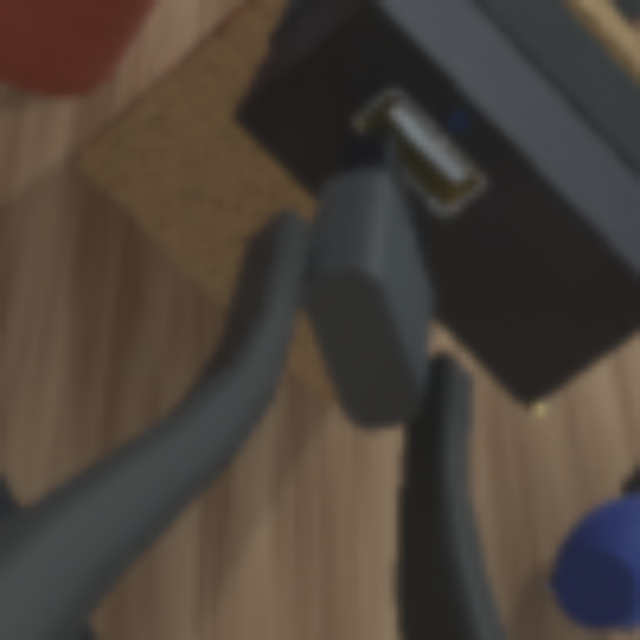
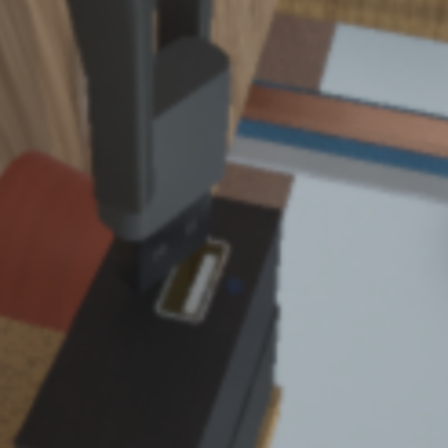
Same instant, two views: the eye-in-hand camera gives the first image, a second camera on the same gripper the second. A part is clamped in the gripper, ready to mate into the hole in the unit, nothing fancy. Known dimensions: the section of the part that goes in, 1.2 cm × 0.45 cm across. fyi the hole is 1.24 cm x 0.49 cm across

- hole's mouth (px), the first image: (419, 152)
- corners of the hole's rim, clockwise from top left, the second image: (189, 238), (226, 246), (197, 319), (158, 310)
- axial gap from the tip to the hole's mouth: 2.2 mm
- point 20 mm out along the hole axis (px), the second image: (191, 156)

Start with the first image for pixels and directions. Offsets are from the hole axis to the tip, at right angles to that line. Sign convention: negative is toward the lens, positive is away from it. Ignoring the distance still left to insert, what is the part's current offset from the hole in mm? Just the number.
3.4

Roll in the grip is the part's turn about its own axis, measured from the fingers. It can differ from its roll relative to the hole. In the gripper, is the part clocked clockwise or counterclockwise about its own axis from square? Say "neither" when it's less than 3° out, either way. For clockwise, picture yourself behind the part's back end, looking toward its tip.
clockwise
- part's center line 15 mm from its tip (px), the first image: (374, 263)

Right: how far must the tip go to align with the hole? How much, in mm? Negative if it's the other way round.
+2.1

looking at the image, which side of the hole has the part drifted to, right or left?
left
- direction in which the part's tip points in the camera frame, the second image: [-0.02, 0.65, 0.76]
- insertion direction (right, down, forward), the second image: [0.02, 0.71, 0.71]
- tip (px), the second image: (162, 258)
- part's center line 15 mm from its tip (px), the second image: (162, 176)

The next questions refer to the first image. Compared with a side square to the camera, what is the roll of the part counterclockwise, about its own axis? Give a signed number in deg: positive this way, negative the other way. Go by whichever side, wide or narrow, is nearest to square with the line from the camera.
+23.7
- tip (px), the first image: (385, 185)
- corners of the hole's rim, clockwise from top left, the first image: (357, 122), (394, 92), (481, 183), (445, 211)

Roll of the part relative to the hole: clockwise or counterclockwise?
clockwise
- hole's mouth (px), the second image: (193, 277)
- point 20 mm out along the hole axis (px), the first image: (387, 253)
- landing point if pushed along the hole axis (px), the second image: (162, 269)

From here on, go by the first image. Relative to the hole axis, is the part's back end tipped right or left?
right

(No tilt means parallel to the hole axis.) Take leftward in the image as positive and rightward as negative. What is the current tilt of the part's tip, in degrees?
5.3°
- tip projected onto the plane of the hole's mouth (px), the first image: (388, 175)

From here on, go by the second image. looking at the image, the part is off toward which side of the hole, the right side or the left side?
the left side

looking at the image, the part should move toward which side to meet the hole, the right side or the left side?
the right side
